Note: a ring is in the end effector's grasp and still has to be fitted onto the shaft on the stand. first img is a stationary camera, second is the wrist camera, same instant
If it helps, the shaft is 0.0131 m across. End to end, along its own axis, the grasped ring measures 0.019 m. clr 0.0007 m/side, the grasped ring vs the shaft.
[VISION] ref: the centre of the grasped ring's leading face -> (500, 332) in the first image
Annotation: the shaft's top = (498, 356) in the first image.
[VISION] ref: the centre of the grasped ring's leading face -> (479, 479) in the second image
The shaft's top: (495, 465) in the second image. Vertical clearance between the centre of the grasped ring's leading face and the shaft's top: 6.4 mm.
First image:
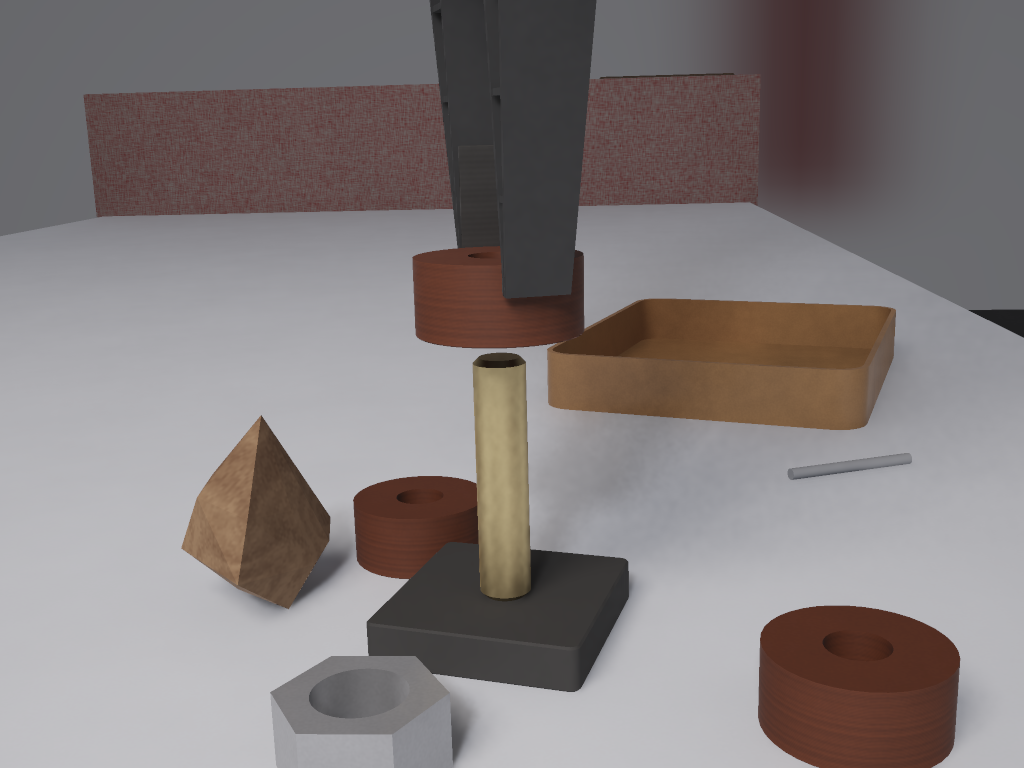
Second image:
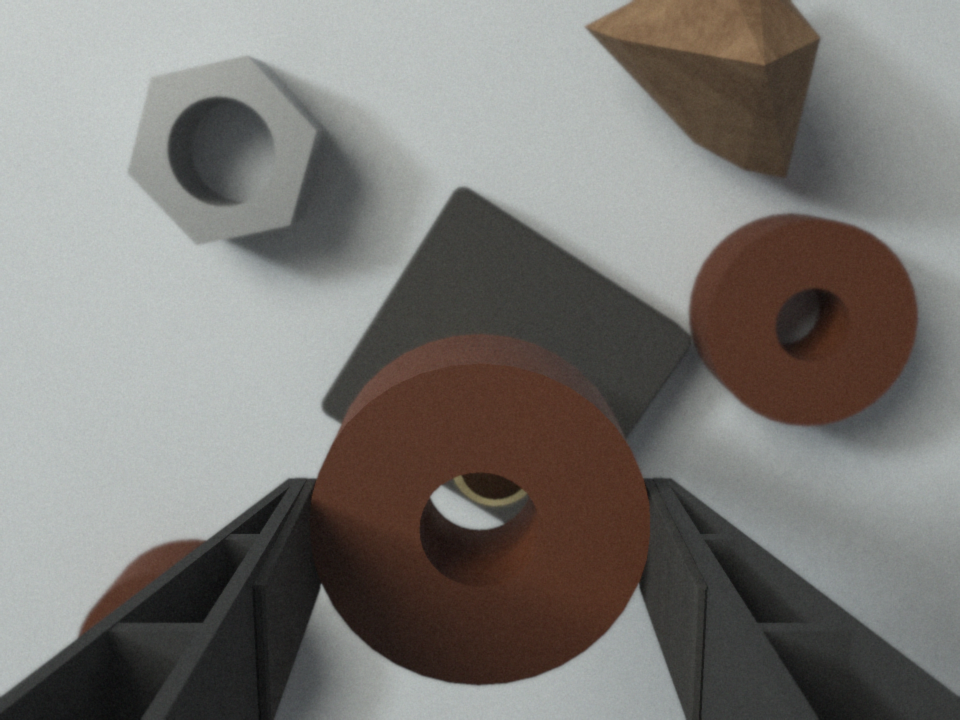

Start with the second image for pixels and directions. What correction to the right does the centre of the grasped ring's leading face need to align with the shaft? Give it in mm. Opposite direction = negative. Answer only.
2.3
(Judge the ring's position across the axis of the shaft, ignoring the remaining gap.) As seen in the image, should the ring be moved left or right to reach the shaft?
Right
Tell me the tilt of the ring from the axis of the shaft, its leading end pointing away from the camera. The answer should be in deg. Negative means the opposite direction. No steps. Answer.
-0.2
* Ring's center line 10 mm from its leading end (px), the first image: (498, 291)
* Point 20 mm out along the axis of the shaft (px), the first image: (496, 275)
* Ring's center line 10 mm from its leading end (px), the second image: (479, 504)
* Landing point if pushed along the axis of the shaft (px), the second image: (479, 465)
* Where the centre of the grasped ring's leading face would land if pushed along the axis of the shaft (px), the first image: (500, 358)
